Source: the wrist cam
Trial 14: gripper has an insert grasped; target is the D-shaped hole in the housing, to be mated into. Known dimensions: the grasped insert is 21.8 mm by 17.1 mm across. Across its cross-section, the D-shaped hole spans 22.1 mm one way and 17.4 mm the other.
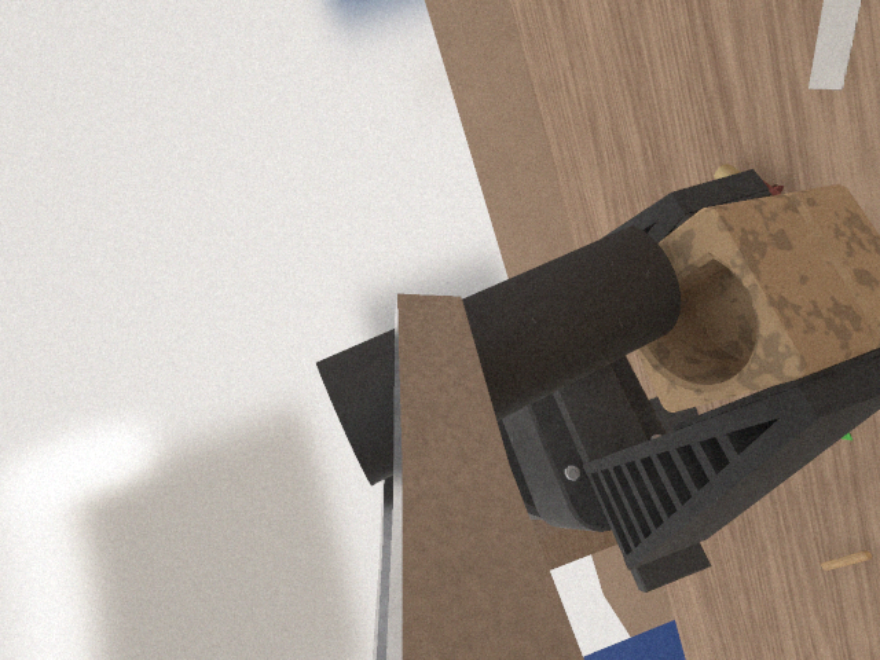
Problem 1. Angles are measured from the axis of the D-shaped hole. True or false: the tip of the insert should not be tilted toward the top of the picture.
True
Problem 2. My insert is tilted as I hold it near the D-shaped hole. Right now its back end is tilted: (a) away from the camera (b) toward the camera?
a
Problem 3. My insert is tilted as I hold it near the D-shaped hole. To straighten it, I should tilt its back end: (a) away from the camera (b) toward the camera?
b
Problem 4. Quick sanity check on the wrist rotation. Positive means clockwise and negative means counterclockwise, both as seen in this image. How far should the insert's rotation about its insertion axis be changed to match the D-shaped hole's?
4.0°
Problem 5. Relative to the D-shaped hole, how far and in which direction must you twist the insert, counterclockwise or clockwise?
Twist it 4.0° clockwise.
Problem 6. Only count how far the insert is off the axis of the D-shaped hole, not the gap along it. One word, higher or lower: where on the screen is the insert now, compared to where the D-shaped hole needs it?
higher
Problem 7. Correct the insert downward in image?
Yes
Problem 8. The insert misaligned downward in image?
No
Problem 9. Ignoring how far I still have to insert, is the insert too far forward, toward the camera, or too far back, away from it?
It's too far back.
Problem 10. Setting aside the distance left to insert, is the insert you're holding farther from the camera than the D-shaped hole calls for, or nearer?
Farther
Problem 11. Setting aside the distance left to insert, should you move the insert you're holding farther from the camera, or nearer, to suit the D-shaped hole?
Nearer
